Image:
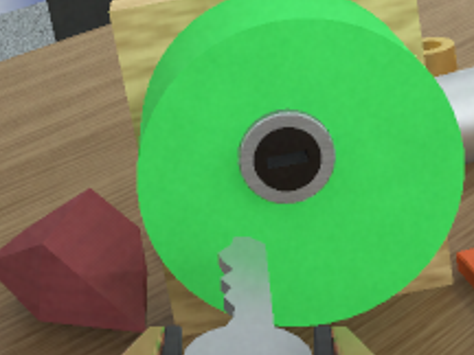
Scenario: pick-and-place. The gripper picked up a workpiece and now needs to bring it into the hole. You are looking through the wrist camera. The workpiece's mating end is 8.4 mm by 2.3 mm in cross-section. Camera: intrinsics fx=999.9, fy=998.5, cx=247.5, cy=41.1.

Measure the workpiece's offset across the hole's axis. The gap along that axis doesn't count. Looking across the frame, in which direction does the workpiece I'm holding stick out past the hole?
To the left.
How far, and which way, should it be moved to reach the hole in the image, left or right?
12.4 mm right
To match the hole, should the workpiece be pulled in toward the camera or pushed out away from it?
Pulled in
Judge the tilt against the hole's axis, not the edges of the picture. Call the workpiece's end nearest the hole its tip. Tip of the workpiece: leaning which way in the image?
Right
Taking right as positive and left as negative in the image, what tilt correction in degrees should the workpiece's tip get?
-3°
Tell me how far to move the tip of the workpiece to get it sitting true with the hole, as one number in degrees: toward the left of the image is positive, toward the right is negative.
3°
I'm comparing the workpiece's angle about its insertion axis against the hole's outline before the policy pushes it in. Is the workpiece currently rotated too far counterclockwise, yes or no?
No.
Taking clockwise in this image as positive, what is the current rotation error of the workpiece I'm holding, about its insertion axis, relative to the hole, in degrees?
+10°
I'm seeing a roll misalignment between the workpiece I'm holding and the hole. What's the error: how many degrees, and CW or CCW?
10° CW
